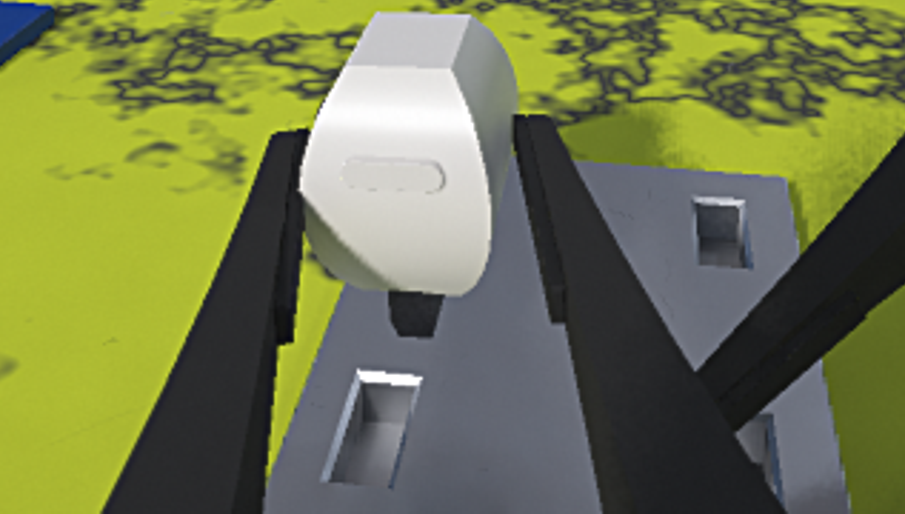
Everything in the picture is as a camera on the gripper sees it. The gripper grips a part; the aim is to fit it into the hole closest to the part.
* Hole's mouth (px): [374, 426]
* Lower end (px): [425, 305]
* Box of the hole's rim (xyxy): [328, 375, 415, 483]
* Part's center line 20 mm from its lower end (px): [418, 170]
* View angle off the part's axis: 54 deg
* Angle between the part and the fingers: 90 deg
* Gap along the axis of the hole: 17.6 mm
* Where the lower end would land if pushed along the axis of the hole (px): [426, 417]
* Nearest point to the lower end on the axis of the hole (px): [371, 313]
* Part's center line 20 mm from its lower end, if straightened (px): [424, 170]
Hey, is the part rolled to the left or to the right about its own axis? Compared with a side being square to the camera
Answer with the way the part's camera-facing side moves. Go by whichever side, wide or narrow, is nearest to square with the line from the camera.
Left
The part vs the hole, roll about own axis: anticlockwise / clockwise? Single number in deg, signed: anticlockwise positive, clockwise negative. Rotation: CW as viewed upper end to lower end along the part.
0
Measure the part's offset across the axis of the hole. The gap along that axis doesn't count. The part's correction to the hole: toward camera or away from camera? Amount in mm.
Toward camera, 1.2 mm.
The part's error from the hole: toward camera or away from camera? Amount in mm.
Away from camera, 1.2 mm.
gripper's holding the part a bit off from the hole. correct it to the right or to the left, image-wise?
to the left
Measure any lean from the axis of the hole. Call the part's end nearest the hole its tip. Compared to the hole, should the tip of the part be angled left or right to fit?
Left.
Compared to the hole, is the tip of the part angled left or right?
Right.
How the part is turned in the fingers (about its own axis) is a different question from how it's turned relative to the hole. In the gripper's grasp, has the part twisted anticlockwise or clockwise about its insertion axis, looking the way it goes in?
Clockwise
